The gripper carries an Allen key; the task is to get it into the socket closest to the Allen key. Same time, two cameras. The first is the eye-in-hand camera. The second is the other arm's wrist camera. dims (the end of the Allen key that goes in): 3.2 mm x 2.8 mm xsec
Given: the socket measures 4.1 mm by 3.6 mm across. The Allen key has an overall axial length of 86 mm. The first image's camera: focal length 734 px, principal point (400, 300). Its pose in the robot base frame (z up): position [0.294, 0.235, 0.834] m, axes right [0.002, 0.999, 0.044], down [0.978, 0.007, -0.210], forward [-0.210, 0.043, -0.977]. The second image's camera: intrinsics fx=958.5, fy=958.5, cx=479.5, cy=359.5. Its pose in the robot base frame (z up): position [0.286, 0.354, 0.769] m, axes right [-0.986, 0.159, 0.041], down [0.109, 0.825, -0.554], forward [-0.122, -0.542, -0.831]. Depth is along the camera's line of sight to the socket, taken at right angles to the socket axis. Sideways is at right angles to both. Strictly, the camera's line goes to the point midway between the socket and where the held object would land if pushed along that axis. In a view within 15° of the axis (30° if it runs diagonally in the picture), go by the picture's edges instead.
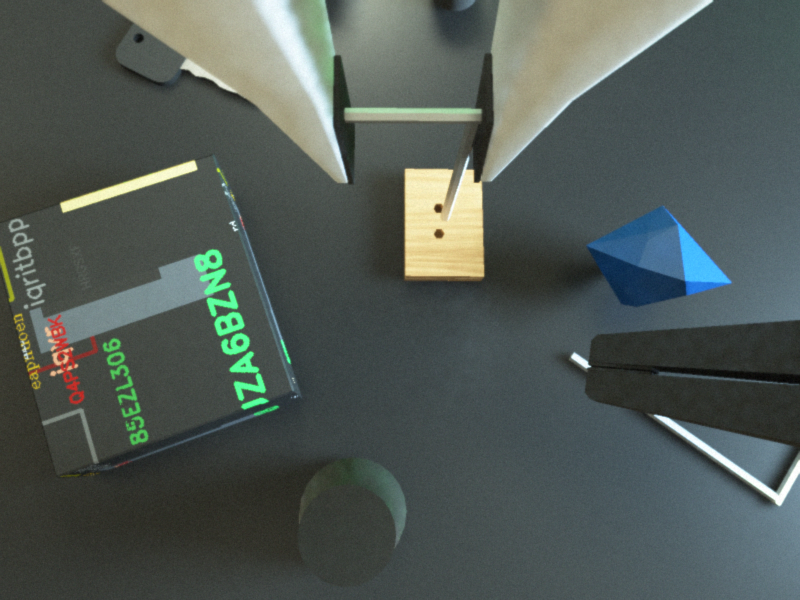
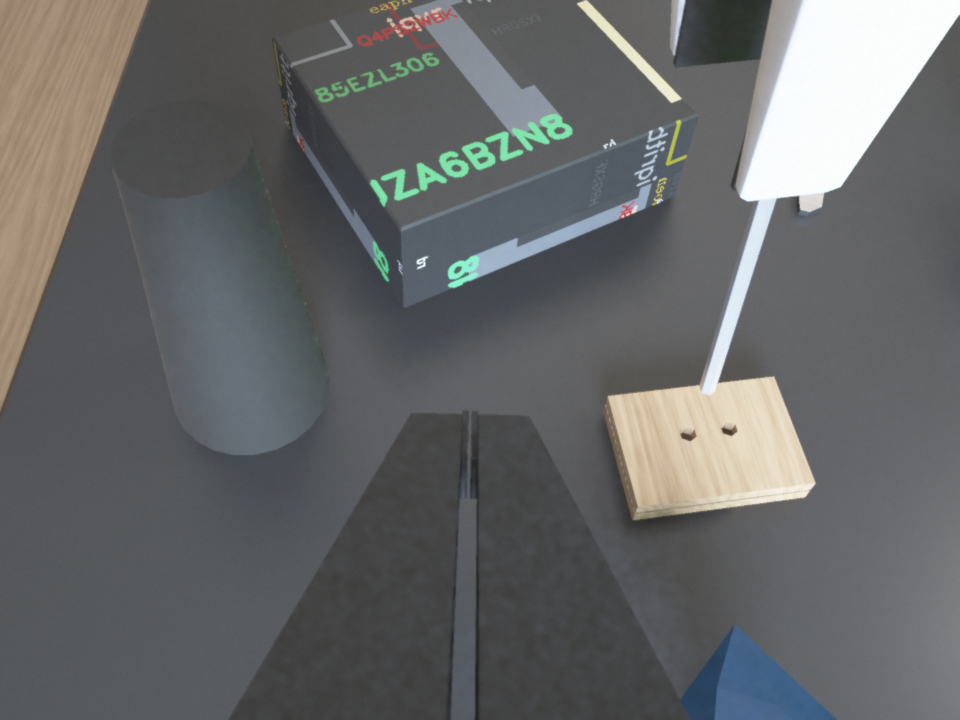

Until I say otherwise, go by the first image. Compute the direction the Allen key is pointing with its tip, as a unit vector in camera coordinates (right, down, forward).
[-0.02, 0.15, 0.99]
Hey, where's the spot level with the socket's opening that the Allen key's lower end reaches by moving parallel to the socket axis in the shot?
(439, 234)
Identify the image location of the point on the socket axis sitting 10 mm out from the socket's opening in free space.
(441, 224)
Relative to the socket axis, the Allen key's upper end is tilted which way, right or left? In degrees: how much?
Left, 0.3°
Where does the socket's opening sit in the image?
(439, 233)
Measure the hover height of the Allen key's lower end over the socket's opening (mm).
18.9 mm
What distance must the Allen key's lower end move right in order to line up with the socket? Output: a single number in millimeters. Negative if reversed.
-0.2
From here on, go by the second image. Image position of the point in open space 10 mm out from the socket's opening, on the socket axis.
(698, 410)
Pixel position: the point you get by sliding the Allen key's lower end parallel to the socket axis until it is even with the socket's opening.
(686, 434)
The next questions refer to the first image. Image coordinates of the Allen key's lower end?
(444, 217)
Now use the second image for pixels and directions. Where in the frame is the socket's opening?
(687, 433)
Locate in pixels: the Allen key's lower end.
(706, 389)
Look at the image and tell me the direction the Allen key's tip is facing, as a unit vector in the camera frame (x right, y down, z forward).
[0.03, 0.57, 0.82]
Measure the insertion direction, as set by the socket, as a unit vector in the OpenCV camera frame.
[-0.04, 0.55, 0.83]
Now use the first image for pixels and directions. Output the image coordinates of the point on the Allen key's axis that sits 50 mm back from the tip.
(459, 168)
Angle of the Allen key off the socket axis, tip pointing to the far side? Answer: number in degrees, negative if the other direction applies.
4.1
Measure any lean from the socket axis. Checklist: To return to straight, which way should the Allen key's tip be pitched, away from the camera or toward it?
The tip should be pitched 4.1° toward the camera.
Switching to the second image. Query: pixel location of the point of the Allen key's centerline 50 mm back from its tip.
(758, 221)
